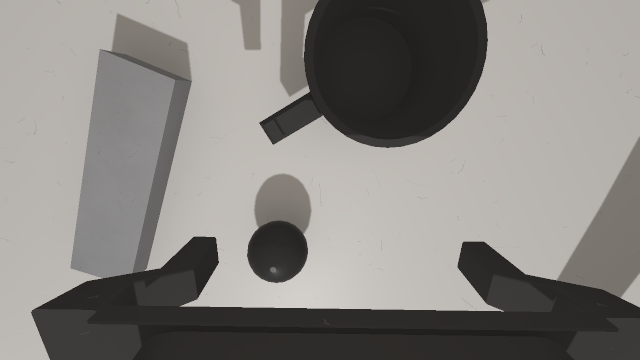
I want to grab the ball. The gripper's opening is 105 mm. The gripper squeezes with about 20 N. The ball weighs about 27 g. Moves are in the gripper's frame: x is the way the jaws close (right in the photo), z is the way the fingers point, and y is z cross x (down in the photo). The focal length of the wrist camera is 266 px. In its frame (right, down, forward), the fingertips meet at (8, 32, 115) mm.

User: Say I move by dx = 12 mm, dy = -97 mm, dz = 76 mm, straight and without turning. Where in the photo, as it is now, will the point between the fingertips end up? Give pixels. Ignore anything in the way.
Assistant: (357, 37)

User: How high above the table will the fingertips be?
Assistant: 16 mm

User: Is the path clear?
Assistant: No.
